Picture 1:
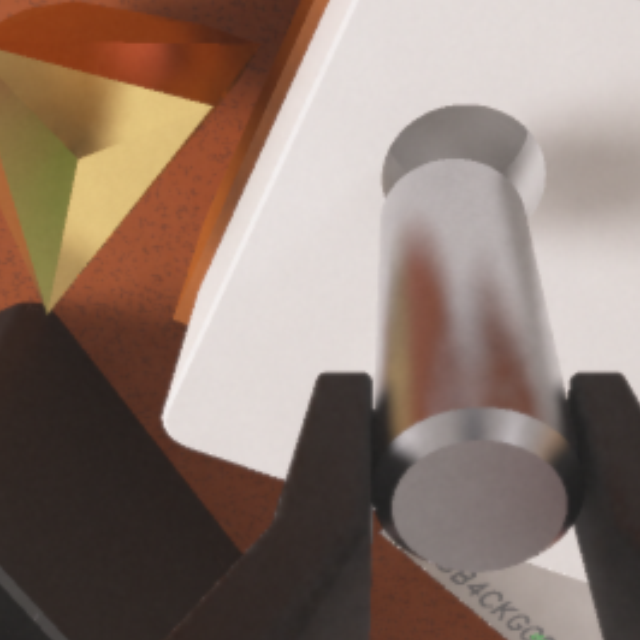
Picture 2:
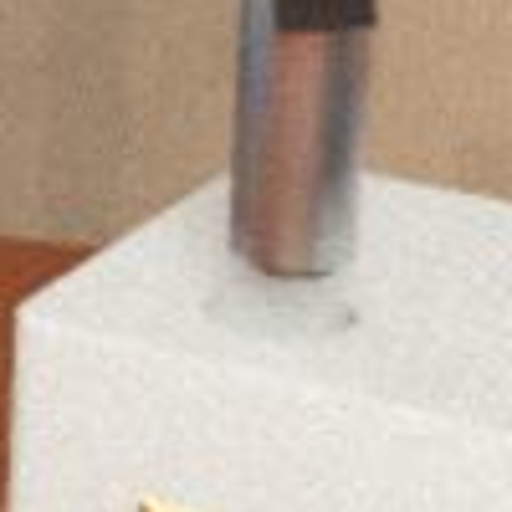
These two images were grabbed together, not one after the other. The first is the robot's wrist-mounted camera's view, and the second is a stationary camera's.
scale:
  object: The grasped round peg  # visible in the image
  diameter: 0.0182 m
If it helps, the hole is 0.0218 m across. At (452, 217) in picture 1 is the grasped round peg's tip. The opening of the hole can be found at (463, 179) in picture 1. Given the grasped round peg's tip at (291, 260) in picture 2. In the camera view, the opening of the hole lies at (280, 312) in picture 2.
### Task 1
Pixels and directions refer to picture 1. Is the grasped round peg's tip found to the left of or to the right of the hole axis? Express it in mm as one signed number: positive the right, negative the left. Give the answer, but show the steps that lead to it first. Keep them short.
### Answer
Tip at (452, 217), hole at (463, 179)
Gap along the axis ≈ 8.5 mm
Pushed straight in, it lands at (448, 185)
Its miss has a component of 15.3 px to the left
Scale that way ≈ 7.53 px/mm
Offset = 15.3 / 7.53 = 2.0 mm
Final answer: -2.0
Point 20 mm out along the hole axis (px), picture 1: (474, 259)
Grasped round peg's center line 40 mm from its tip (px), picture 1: (472, 432)
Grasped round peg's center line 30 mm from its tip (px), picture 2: (303, 55)
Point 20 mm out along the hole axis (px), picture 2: (289, 177)
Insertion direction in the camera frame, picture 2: [-0.03, 0.97, 0.22]
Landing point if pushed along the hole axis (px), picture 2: (287, 317)
